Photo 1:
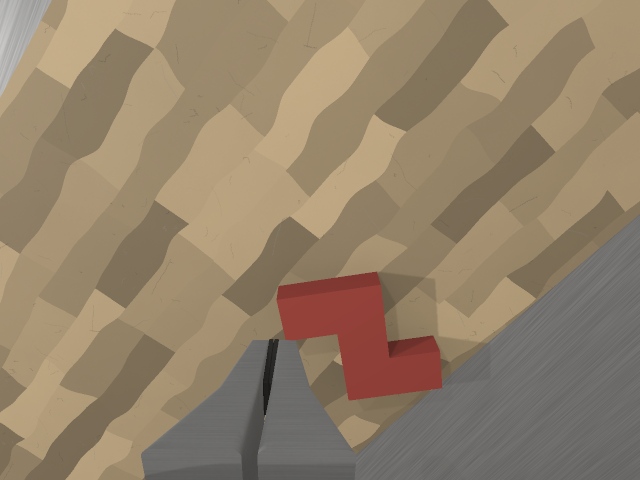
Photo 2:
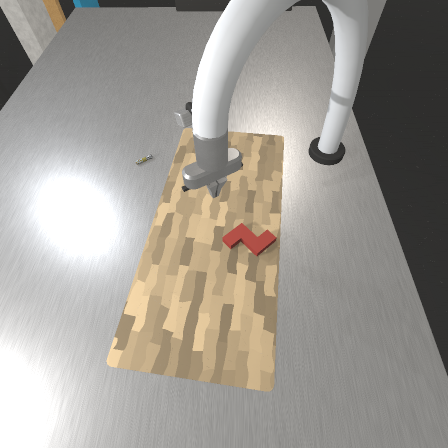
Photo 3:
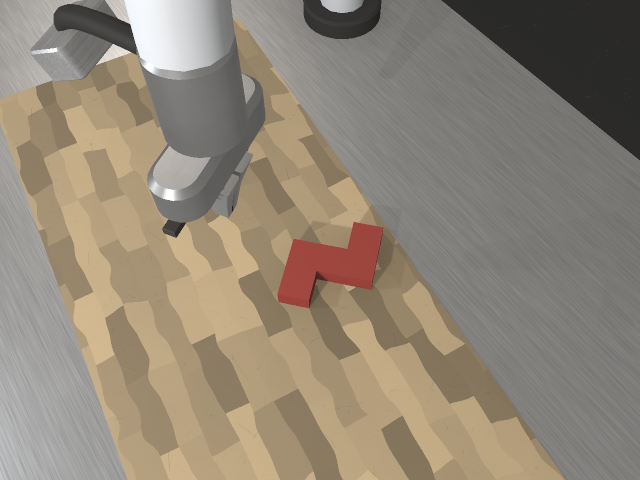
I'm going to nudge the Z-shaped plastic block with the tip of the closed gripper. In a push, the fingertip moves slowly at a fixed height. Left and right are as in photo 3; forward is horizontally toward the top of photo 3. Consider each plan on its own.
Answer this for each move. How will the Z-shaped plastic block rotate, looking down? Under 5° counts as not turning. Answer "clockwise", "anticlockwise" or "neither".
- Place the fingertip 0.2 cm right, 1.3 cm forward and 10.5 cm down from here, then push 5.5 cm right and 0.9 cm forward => clockwise
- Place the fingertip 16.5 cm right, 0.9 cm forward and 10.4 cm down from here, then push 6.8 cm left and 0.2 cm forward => neither
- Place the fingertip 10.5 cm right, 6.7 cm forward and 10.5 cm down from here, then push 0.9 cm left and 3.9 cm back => clockwise
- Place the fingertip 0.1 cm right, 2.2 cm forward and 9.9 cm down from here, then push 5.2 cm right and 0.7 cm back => neither
